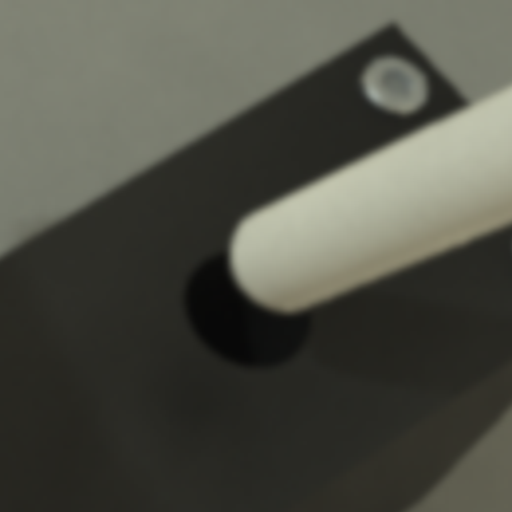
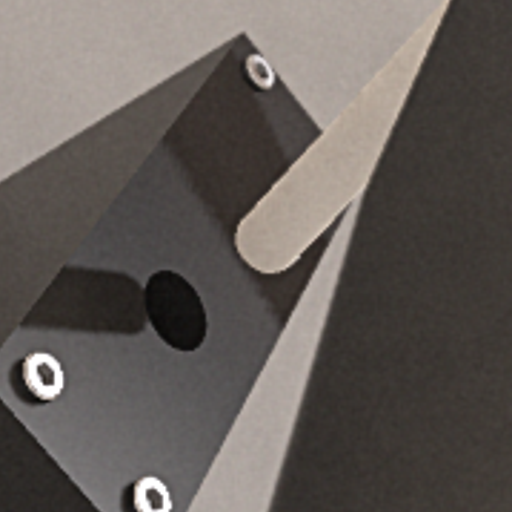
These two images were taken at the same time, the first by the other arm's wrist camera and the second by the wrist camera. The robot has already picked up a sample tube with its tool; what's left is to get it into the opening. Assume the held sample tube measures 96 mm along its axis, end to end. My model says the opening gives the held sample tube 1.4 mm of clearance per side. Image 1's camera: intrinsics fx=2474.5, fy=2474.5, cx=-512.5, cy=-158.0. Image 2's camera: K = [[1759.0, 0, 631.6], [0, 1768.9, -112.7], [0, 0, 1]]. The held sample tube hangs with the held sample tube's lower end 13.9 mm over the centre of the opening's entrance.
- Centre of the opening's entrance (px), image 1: (247, 309)
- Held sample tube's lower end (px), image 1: (273, 262)
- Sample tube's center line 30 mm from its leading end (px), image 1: (485, 166)
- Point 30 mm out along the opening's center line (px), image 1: (353, 149)
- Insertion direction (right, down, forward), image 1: [-0.02, 0.57, 0.82]
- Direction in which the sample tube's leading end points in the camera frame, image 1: [-0.21, 0.38, 0.90]
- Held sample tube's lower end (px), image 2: (261, 247)
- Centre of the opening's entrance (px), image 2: (176, 310)
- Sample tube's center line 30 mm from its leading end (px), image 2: (395, 104)
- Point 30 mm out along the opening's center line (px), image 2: (356, 209)
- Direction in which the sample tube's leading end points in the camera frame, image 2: [-0.62, 0.65, 0.42]
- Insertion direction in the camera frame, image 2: [-0.82, 0.48, 0.32]
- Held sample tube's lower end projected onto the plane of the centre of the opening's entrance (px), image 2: (180, 293)
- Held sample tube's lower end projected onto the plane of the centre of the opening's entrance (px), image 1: (228, 331)

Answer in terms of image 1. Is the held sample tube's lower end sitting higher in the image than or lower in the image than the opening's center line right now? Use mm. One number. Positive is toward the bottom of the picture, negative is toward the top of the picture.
+2.1

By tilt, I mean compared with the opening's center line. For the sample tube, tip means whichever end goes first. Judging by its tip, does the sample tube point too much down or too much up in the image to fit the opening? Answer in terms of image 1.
up

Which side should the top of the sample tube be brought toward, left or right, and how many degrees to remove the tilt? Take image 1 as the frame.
Left, 11°

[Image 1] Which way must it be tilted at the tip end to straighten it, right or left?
right

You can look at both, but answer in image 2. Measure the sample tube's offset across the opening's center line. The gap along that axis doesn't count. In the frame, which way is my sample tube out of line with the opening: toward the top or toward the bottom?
top

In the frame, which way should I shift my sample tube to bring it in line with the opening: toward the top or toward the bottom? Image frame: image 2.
bottom
